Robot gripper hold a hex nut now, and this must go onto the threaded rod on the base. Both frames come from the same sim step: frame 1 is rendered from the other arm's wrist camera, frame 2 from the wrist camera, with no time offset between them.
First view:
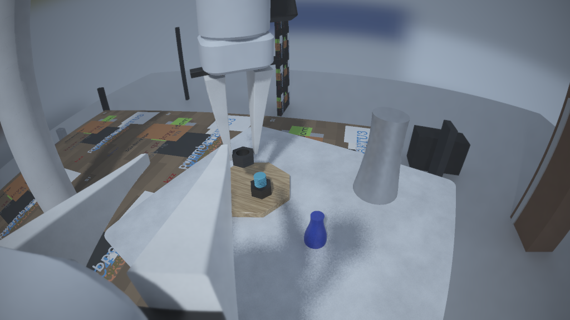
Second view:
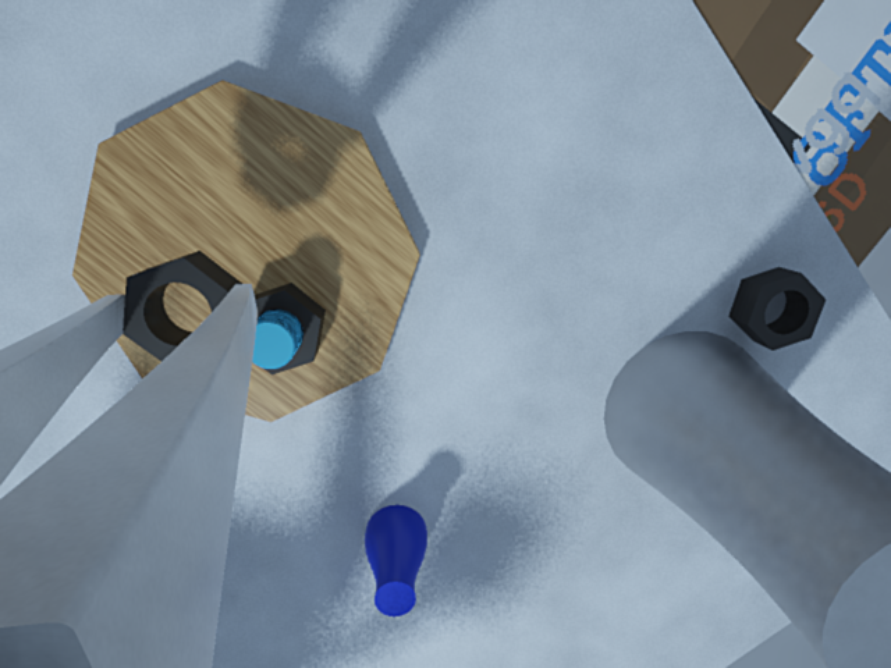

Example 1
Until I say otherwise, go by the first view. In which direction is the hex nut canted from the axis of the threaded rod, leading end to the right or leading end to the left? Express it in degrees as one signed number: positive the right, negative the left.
-1
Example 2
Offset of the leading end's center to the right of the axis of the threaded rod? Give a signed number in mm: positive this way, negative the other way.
-18.0
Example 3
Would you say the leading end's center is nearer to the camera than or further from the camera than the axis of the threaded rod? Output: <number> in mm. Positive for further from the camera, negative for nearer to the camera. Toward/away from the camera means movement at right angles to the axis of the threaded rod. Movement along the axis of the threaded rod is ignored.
14.2
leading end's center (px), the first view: [243, 161]
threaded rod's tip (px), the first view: [259, 175]
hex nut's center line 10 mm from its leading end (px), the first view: [242, 154]
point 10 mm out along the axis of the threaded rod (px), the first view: [259, 168]
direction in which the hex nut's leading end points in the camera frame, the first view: [-0.01, 0.82, 0.57]
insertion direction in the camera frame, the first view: [0.01, 0.82, 0.58]
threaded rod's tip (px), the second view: [268, 345]
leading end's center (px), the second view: [195, 303]
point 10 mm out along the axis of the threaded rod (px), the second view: [261, 355]
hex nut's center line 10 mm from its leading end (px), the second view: [182, 311]
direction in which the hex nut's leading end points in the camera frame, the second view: [-0.09, -0.27, 0.96]
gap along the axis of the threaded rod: 13.7 mm
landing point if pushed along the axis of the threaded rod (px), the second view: [210, 292]
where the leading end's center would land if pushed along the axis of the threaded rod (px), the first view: [244, 170]
